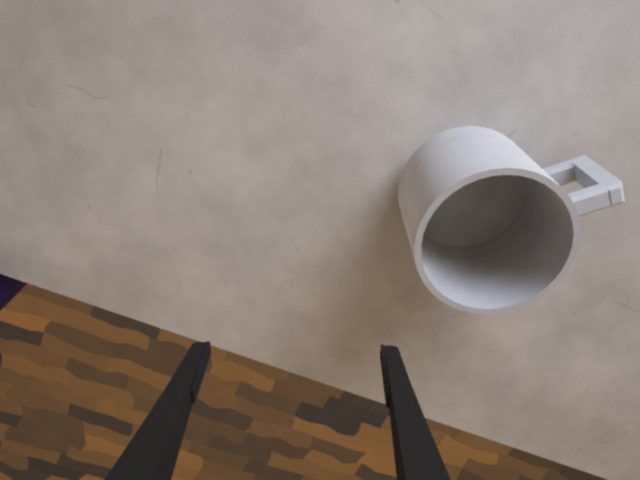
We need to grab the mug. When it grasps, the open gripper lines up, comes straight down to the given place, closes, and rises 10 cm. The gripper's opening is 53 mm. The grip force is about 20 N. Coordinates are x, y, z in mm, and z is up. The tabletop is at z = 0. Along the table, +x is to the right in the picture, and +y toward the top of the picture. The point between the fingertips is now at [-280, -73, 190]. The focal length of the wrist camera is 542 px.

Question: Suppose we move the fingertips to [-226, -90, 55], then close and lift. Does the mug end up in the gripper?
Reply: Yes.
